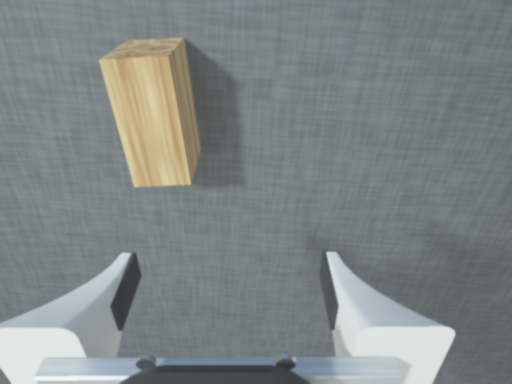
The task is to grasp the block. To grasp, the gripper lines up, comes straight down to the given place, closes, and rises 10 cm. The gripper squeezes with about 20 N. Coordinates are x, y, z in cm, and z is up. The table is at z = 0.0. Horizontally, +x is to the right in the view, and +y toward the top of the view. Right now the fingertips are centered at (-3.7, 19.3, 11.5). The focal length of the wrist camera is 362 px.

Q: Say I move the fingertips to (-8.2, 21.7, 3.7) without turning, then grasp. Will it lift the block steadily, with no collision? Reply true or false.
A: true

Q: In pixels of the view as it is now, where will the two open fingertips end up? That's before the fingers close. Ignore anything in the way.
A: (83, 122) and (214, 122)

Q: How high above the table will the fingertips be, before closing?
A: 3.7 cm

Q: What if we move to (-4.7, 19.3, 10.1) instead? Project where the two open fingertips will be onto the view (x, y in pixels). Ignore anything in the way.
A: (122, 239) and (289, 238)

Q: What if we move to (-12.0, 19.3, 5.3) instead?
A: (10, 177) and (141, 177)

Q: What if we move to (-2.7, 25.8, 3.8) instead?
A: (180, 36) and (330, 35)

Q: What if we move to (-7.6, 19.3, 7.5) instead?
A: (78, 203) and (223, 202)
